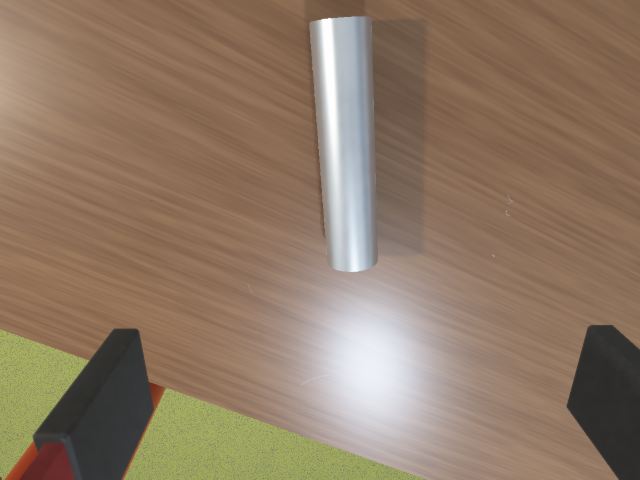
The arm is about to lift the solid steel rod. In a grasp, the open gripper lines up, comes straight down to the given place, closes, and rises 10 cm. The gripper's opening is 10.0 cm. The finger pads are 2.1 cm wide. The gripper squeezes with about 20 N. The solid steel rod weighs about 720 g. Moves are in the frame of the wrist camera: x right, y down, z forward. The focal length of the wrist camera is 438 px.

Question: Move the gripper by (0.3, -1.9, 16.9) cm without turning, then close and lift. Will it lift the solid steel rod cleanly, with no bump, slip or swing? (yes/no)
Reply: no

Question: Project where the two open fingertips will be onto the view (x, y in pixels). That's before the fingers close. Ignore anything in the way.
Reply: (260, 258) and (422, 257)
